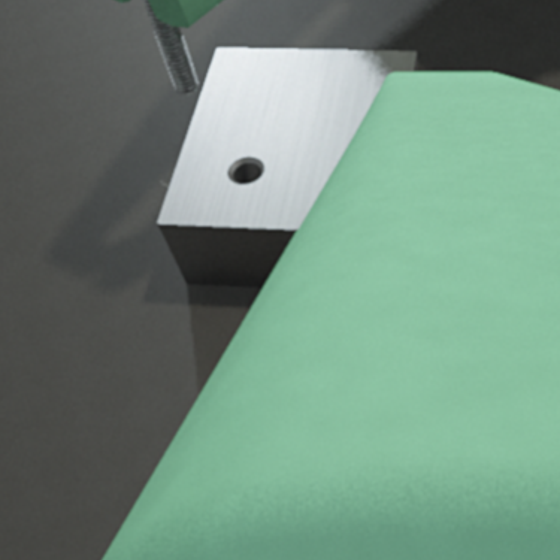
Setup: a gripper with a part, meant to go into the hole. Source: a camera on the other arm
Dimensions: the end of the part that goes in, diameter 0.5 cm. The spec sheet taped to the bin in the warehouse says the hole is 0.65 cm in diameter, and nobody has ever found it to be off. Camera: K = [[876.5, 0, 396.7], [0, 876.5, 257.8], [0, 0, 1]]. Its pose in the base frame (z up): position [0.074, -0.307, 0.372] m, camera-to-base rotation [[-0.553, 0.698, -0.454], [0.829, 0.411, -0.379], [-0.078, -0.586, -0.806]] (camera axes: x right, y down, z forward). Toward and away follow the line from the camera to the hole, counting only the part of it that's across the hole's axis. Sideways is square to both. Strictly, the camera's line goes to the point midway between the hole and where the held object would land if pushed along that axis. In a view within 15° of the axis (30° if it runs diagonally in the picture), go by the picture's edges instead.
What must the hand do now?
Move the part 6.0 mm to the right and 11.3 mm nearer to the camera. Then guide it straight in.
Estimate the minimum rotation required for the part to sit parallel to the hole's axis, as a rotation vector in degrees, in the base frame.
[1, 0, 0]
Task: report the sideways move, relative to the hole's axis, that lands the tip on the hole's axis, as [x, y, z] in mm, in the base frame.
[1.8, 12.6, 0.0]
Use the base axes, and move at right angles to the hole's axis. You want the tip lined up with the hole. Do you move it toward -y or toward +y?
+y
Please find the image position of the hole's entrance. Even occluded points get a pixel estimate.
(246, 170)
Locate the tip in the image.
(187, 87)
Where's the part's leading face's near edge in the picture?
(189, 95)
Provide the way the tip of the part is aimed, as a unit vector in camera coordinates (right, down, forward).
[0.06, 0.57, 0.82]
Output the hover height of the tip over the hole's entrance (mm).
17.0
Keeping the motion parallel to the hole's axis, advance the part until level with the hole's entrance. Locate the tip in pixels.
(207, 144)
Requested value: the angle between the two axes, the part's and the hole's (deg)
1
